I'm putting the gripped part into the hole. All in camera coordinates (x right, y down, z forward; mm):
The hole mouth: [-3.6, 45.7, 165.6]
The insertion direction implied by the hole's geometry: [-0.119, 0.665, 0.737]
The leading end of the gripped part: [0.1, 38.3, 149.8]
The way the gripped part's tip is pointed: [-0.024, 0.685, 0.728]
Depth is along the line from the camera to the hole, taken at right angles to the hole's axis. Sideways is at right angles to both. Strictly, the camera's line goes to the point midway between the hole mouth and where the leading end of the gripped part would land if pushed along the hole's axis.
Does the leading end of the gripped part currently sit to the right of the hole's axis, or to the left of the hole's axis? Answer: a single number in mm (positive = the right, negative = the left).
2.6
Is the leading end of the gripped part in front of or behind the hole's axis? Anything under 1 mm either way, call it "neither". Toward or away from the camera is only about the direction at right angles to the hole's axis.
In front
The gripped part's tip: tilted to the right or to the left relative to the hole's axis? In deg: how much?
5.6° right
